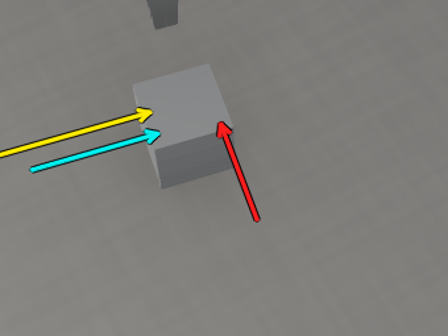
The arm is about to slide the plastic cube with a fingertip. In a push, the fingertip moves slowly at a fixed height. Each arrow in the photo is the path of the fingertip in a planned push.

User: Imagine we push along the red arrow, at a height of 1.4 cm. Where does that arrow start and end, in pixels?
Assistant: From (257, 219) to (220, 124)

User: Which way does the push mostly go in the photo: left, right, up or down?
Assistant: up

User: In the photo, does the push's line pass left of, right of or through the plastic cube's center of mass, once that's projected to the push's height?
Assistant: Right of it

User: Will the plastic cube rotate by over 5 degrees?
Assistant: Yes.
